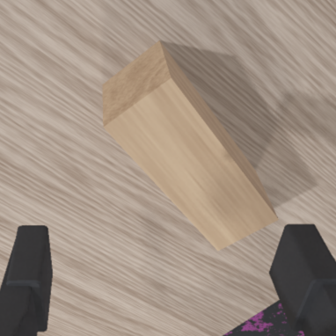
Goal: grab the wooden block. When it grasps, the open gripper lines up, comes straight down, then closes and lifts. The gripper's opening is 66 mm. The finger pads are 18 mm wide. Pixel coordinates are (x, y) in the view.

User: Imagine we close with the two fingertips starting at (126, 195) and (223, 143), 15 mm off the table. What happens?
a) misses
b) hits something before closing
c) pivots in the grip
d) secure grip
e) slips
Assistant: b
